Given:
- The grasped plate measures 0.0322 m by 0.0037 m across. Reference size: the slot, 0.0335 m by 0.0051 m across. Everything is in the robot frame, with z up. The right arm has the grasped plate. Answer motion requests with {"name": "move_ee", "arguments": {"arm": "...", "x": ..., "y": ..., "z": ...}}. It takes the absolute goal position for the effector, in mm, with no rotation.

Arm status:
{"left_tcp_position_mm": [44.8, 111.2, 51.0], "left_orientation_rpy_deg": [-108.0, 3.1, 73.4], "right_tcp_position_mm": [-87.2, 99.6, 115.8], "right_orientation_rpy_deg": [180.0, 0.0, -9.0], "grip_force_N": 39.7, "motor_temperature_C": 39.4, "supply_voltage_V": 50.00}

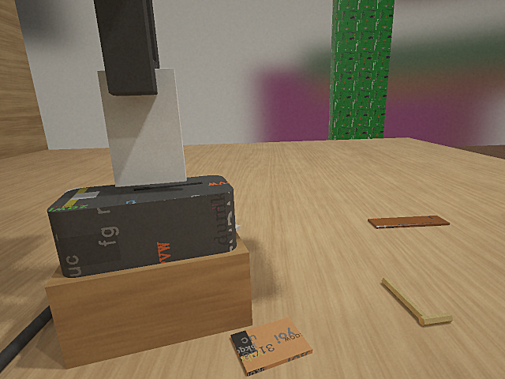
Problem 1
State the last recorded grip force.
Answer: 39.7 N
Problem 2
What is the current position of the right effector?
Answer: [-87.2, 99.6, 115.8]
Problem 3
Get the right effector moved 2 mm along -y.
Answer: {"name": "move_ee", "arguments": {"arm": "right", "x": -87.2, "y": 97.6, "z": 115.8}}
